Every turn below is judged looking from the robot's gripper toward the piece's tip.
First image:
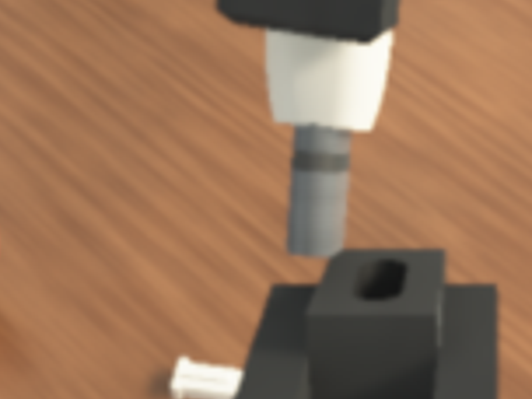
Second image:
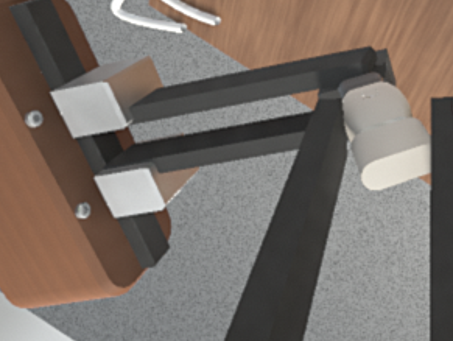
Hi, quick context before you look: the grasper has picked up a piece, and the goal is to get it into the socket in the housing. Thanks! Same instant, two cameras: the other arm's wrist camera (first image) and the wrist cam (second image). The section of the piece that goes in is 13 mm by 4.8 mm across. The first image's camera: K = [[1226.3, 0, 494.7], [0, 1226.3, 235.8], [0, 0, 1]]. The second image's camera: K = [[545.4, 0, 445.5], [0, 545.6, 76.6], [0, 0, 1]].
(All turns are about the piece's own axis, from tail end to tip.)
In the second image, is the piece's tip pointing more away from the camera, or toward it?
away
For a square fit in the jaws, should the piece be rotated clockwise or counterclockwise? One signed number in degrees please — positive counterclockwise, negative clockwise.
-10
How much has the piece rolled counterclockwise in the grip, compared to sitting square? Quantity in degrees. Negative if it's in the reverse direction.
10
